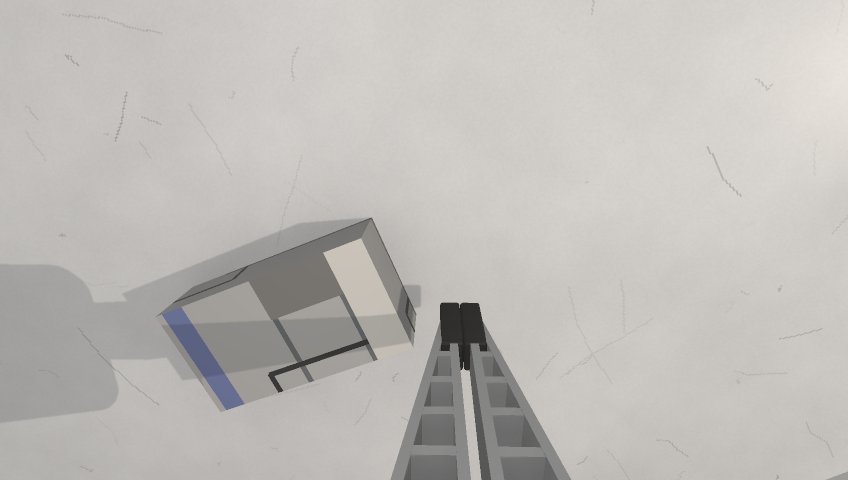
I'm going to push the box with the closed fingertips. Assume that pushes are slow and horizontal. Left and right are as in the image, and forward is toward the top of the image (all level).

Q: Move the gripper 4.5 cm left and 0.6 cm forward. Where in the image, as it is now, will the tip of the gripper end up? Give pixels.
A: [320, 296]

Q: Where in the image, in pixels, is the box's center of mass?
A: [295, 315]

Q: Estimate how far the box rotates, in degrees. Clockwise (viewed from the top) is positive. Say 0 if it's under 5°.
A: -11

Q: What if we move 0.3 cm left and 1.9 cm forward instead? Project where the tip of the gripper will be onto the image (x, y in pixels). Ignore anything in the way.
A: [450, 258]
